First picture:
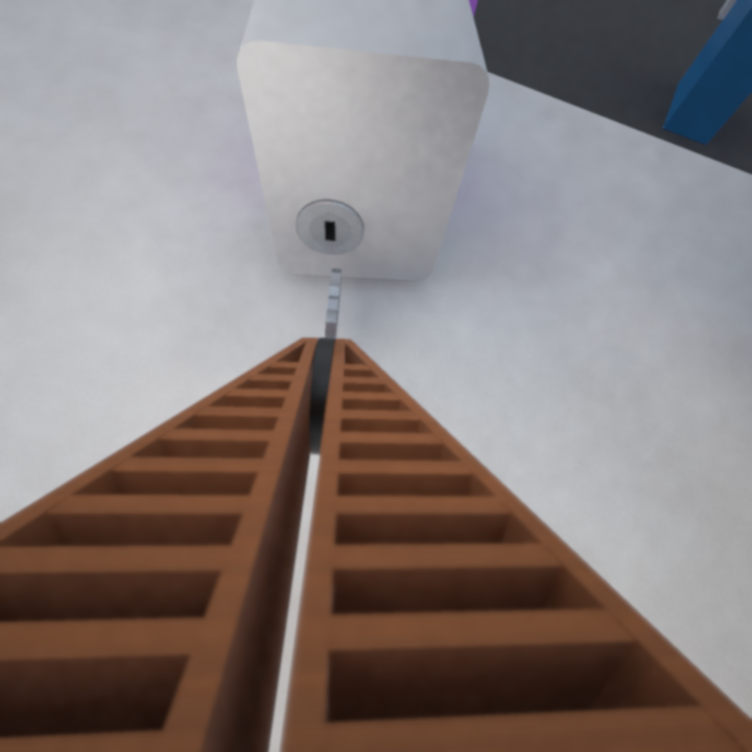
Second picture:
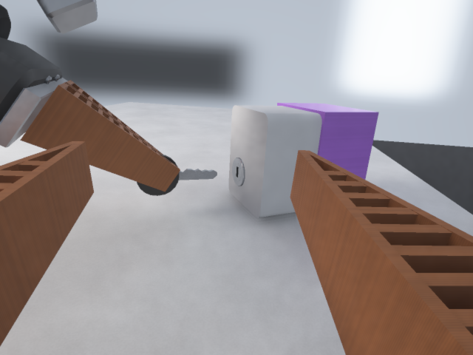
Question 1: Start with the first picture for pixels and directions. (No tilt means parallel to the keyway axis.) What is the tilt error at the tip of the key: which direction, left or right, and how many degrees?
Right, 2.1°

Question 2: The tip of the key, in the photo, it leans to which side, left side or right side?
right

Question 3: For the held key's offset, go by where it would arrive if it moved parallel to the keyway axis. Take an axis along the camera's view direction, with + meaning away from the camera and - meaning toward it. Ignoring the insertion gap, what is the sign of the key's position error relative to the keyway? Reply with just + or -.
-

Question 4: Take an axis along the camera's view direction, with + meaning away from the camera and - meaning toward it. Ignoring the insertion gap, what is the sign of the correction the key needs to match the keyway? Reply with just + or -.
+

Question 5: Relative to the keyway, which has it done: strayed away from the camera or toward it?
toward

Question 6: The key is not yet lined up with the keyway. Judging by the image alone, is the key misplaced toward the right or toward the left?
Toward the right

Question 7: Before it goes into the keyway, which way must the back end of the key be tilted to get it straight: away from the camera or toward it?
The back end must be tilted 2.0° away from the camera.
